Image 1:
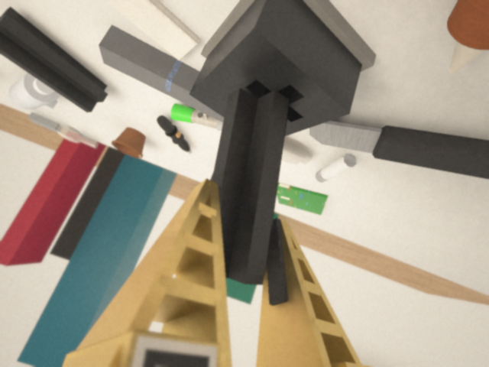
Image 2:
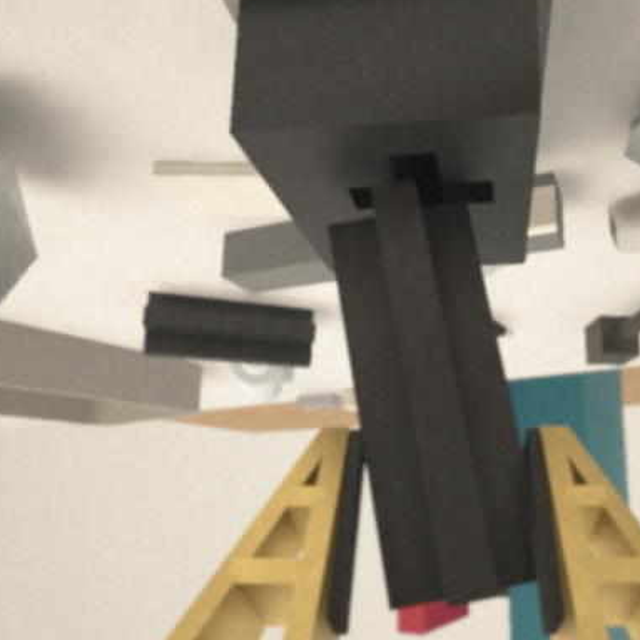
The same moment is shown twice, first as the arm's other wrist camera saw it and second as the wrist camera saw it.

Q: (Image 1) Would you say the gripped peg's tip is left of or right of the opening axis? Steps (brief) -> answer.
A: Tip at x=259, y=105, opening at x=275, y=102
Gap along the axis ≈ 3.7 mm
Pushed straight in, it lands at x=262, y=98
Its miss has a component of 13.7 px left
Scale that way ≈ 2.39 px/mm
Offset = 13.7 / 2.39 = 5.7 mm
Final answer: Left
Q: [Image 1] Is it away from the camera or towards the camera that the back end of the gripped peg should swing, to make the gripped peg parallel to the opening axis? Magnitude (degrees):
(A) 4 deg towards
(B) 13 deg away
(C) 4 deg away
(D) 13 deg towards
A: A
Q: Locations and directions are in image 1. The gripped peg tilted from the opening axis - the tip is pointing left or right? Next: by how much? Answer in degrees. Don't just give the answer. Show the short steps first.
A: Tip at x=259, y=105
50 mm back along its center line: x=239, y=225
If it were straight, that would be at x=216, y=218
The difference has a component of 24.2 px right
At about 2.72 px/mm, that's 24.2 / 2.72 = 8.9 mm
Its back end leans asin(8.9 / 50) = 10° that way, so its tip points left
Final answer: Left, 10 deg
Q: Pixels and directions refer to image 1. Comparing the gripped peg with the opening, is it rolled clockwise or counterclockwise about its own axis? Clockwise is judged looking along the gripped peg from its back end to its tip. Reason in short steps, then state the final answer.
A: Across its tip, its midline runs from x=234, y=91 to x=281, y=118
Matched to the opening, that would run from x=232, y=92 to x=283, y=117
So it's rolled about 5° clockwise
Final answer: Clockwise
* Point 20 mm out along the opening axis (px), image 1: x=260, y=143
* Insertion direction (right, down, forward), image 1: [0.33, -0.90, 0.29]
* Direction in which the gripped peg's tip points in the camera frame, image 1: [0.16, -0.96, 0.22]
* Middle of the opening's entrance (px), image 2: x=422, y=195
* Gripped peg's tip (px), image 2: x=398, y=222
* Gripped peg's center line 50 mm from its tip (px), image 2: x=448, y=482
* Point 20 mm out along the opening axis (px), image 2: x=421, y=297
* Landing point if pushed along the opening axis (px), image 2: x=399, y=205
